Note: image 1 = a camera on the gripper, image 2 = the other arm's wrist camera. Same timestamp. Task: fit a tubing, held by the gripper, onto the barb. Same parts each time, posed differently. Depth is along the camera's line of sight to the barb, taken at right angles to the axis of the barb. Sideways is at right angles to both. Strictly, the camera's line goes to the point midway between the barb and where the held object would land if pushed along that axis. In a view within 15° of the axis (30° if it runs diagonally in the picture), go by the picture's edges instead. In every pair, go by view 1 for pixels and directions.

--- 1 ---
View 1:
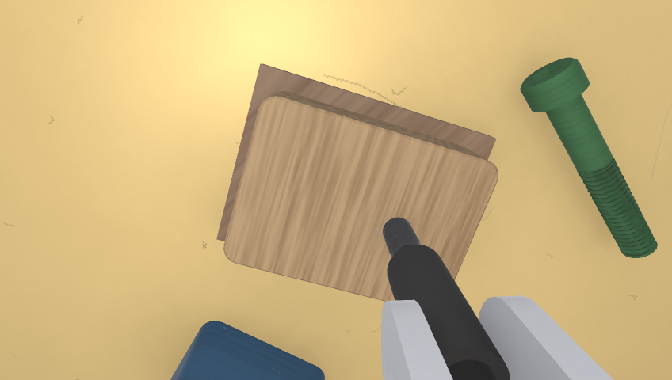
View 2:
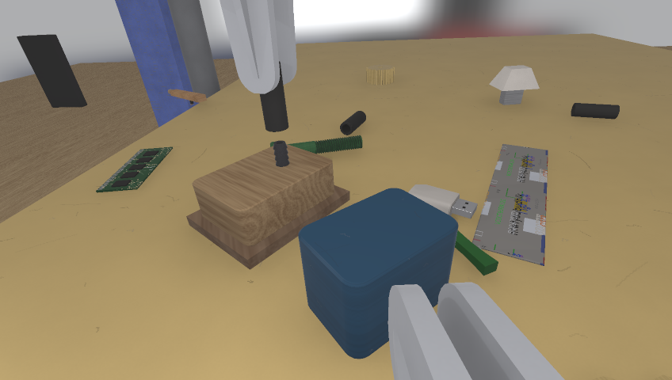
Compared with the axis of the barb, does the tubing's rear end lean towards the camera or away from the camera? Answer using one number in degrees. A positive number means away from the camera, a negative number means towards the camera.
0.0

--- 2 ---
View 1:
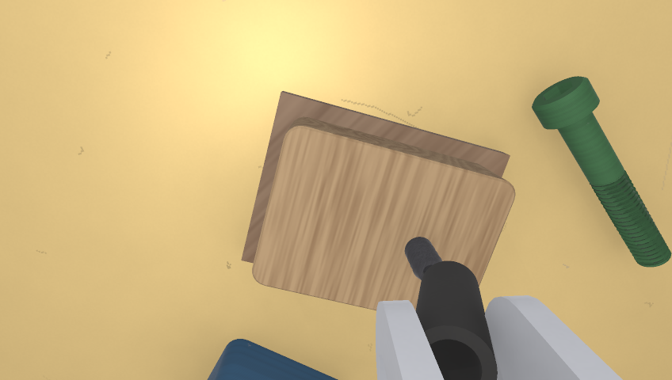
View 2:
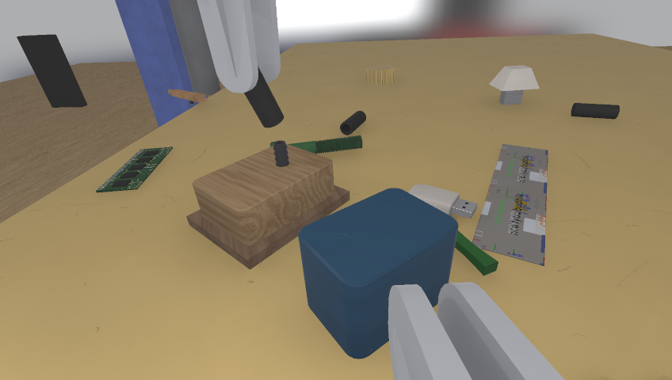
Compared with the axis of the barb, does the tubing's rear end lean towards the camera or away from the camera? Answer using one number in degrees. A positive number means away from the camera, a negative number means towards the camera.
-17.5

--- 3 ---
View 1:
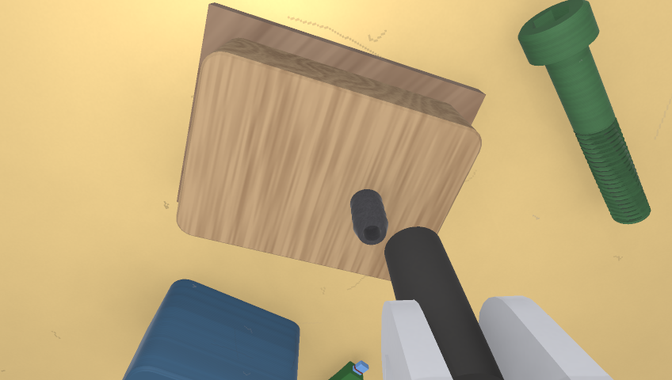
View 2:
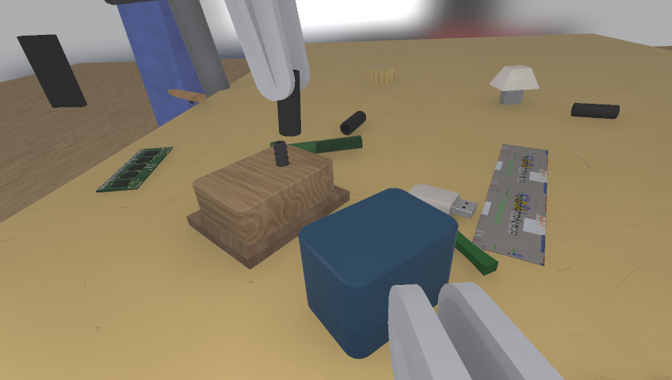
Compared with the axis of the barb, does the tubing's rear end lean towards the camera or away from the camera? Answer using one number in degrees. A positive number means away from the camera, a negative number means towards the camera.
+4.4

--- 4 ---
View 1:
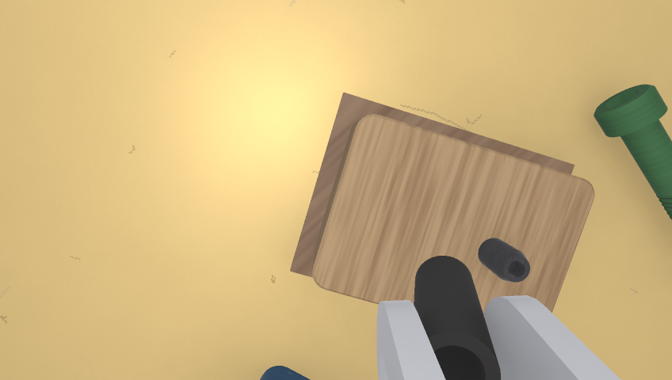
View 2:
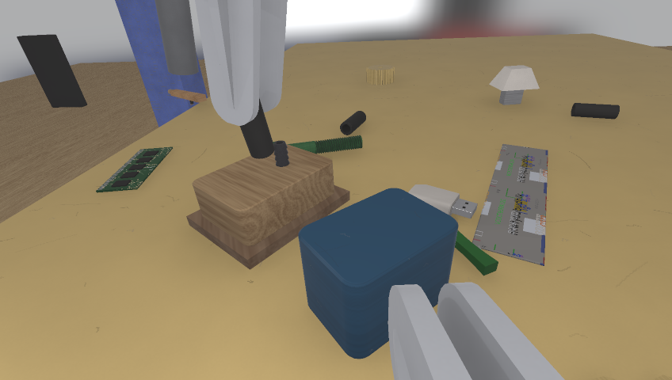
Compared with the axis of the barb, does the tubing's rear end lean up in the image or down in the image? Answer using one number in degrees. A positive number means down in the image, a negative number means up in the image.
+2.2
